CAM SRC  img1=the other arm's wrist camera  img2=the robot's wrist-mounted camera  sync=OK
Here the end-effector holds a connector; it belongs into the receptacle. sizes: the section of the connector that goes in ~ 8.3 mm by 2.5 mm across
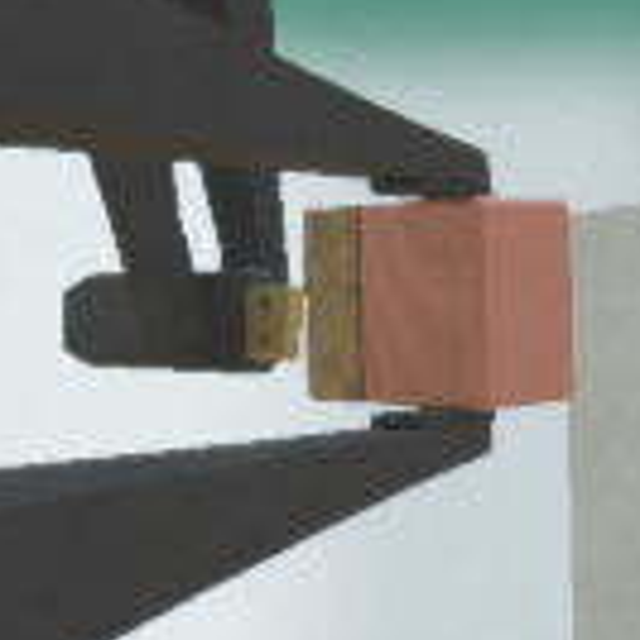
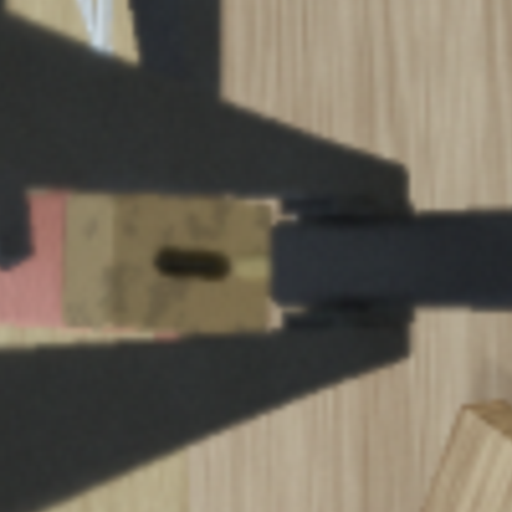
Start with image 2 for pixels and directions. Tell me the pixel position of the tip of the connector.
[269, 264]

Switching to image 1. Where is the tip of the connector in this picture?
[294, 322]

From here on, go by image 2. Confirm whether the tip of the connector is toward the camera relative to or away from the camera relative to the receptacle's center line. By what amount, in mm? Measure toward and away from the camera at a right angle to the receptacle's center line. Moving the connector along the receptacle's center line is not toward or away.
Away, 2.1 mm

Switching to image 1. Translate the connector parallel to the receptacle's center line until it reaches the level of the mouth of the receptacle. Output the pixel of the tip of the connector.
[353, 323]

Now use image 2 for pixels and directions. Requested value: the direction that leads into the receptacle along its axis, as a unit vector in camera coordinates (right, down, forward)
[-0.64, -0.01, 0.77]

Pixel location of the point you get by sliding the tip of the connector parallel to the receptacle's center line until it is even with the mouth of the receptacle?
[211, 266]

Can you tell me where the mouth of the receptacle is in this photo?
[193, 263]

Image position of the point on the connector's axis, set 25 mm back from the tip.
[456, 260]

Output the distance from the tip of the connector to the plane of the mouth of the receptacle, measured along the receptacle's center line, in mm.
9.2 mm

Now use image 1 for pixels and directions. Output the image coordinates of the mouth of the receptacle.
[352, 302]

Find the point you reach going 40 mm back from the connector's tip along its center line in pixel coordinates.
[89, 320]

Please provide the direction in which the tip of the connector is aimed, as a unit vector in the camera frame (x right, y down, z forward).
[0.71, 0.00, -0.71]

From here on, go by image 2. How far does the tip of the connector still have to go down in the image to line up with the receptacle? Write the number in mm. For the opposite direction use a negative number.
-0.3

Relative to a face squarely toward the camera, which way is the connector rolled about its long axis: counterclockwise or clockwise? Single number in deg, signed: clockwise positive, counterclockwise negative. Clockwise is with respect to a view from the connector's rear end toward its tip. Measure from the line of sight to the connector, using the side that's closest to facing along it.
1

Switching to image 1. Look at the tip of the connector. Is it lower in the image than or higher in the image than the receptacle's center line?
Lower

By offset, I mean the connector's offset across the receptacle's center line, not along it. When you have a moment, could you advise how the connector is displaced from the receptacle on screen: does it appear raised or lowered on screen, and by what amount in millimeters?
Lowered, 2.1 mm
